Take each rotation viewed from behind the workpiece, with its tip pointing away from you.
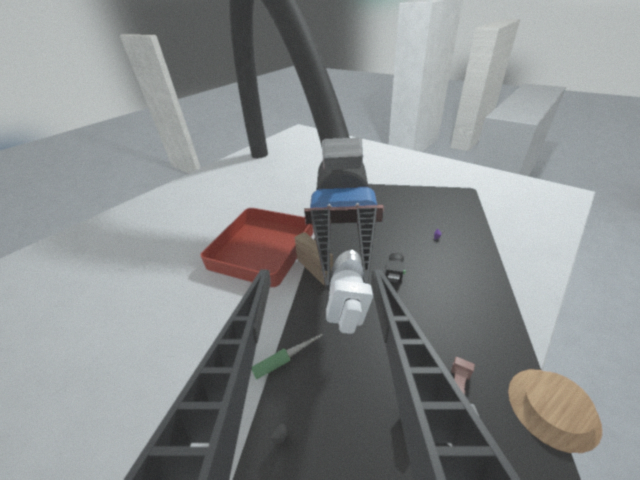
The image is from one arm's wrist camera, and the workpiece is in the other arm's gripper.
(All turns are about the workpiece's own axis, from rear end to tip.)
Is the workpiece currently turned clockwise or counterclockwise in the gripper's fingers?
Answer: Counterclockwise
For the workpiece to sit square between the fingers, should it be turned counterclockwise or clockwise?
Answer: Clockwise
